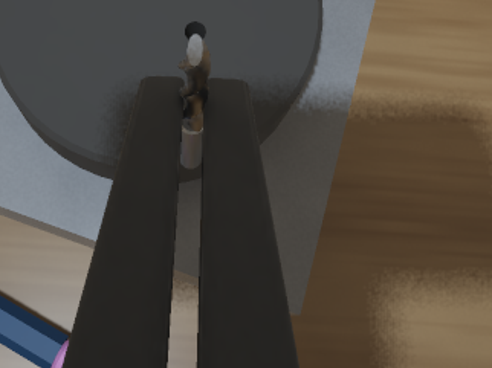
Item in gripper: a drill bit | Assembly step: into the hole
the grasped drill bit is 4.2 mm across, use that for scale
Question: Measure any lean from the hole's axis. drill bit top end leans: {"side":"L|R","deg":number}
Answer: {"side":"L","deg":2}
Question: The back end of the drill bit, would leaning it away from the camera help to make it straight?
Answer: No
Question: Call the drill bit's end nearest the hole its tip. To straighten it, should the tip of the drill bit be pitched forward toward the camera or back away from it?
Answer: The tip should be pitched back away from the camera.
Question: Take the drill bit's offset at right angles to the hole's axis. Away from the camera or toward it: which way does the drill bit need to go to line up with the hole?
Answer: away
